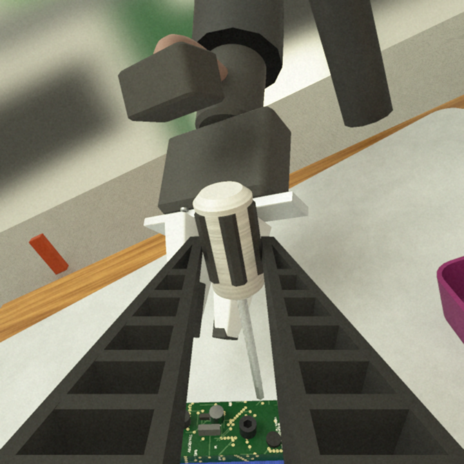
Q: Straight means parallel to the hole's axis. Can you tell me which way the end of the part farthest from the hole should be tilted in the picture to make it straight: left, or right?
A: Right
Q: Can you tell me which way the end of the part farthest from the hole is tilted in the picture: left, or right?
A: Left
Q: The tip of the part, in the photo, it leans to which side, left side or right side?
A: right
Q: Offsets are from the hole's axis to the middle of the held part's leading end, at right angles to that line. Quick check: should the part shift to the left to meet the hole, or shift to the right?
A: It should shift to the left.
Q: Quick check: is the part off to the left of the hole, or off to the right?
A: It's off to the right.
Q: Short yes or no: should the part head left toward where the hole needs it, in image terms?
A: Yes
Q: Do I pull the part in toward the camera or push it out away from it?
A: Pull it in toward the camera, 10 mm.
